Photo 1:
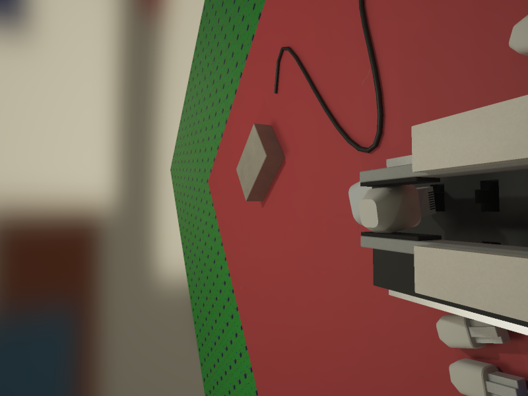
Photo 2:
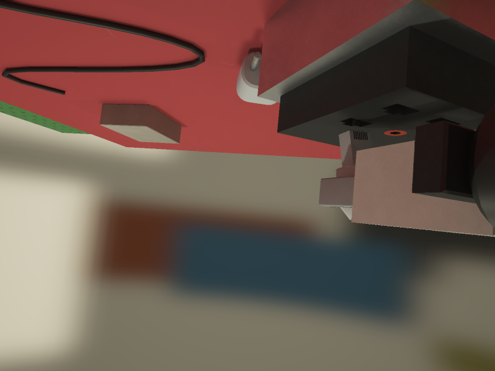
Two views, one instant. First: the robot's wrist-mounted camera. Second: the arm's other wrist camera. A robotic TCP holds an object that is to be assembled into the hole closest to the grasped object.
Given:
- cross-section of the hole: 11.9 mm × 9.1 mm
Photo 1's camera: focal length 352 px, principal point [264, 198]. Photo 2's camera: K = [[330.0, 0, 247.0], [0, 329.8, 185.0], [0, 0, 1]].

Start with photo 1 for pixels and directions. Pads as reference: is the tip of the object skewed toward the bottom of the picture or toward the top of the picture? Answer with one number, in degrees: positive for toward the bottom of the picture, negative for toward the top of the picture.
-8.4
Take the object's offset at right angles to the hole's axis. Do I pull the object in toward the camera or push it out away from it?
Pull it in toward the camera, 2 mm.
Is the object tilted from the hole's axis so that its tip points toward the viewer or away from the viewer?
Away
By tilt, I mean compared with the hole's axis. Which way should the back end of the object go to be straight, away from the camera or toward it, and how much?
Away from the camera, 6.1 degrees.
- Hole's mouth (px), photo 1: [437, 197]
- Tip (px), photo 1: [427, 200]
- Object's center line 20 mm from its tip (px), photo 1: [397, 206]
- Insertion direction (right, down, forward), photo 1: [0.91, 0.01, 0.42]
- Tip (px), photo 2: [354, 132]
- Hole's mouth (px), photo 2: [356, 122]
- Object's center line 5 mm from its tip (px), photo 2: [355, 144]
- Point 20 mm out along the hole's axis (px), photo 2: [352, 168]
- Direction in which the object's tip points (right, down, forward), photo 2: [-0.07, -0.99, 0.11]
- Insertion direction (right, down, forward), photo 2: [0.10, -0.99, 0.08]
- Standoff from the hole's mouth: 0.4 cm
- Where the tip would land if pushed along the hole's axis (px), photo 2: [355, 123]
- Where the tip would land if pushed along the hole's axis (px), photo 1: [434, 200]
